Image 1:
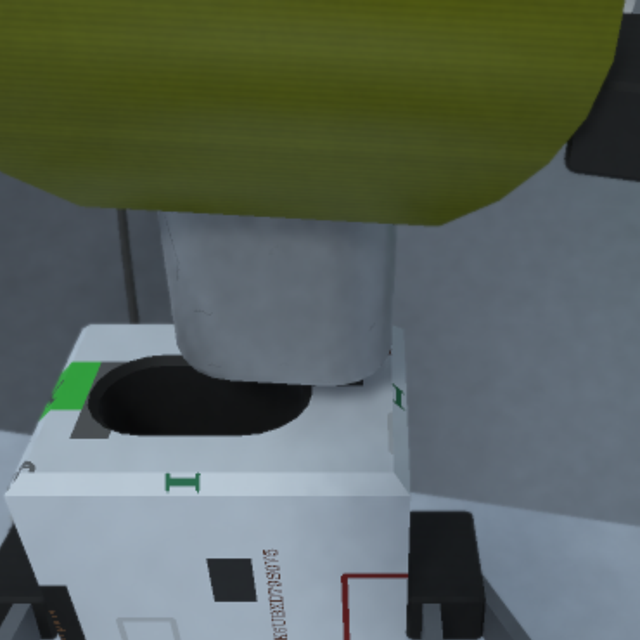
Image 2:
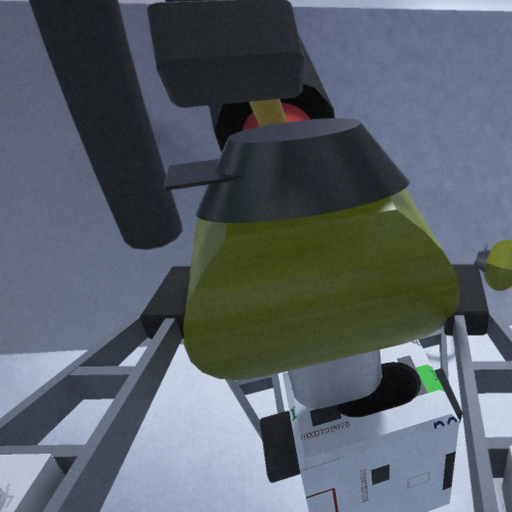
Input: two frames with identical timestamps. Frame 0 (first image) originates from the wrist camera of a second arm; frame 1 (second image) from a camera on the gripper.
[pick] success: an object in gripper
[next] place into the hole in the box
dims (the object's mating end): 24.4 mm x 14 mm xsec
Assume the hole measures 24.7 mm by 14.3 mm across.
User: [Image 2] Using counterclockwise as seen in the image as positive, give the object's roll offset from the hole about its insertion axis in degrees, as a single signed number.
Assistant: -3
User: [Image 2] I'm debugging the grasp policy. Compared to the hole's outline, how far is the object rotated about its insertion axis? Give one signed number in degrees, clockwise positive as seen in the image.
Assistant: 3°
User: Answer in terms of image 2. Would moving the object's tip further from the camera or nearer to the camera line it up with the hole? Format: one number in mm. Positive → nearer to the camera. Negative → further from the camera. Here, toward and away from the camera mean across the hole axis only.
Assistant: -2
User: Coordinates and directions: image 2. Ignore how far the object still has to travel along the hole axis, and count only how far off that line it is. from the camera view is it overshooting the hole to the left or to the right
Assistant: to the left
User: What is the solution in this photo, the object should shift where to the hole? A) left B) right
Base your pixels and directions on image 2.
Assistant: B
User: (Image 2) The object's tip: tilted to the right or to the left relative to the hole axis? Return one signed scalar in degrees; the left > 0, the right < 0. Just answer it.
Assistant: -2
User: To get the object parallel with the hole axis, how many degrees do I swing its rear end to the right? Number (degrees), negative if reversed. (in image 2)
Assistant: +2
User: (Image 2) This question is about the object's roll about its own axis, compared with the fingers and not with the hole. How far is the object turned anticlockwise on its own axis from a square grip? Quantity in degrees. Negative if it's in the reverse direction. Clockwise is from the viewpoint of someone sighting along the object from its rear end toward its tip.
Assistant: +15
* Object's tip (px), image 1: [285, 348]
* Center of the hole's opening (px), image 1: [201, 392]
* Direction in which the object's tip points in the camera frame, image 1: [-0.03, 0.74, 0.67]
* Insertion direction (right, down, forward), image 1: [0.00, 0.75, 0.66]
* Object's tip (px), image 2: [338, 383]
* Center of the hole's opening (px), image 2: [375, 388]
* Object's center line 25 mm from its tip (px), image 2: [327, 317]
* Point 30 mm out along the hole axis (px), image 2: [372, 311]
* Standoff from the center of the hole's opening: 6 mm
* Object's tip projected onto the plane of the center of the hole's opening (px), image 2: [340, 398]
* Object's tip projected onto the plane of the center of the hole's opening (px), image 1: [288, 392]
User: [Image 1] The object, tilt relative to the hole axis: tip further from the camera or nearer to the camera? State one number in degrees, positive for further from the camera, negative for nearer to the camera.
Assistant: +1
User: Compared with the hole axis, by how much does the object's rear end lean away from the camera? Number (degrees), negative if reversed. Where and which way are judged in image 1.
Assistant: -1
